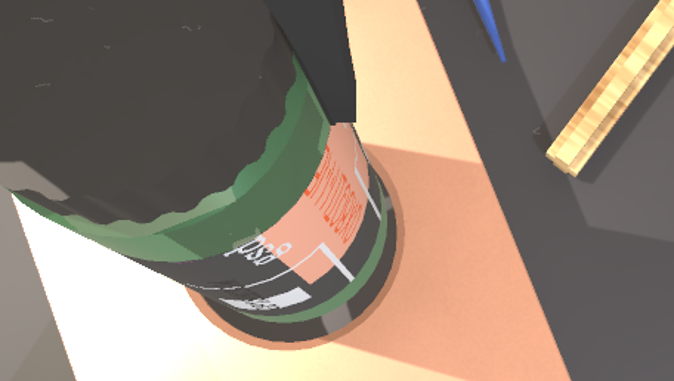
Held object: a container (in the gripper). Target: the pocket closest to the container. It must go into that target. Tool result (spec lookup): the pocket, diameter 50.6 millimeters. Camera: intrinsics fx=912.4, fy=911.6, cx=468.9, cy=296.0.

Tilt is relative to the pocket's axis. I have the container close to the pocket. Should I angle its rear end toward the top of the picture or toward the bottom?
Bottom
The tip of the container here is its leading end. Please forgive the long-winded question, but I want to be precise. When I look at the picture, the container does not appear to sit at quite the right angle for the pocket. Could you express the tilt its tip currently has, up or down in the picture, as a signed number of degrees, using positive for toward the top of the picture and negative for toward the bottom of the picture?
-3°
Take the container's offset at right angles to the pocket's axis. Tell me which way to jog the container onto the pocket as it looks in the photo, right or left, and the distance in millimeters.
Left, 0.8 millimeters
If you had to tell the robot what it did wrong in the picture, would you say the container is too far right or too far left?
I'd say it's too far right.
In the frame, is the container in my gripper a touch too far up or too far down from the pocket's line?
up
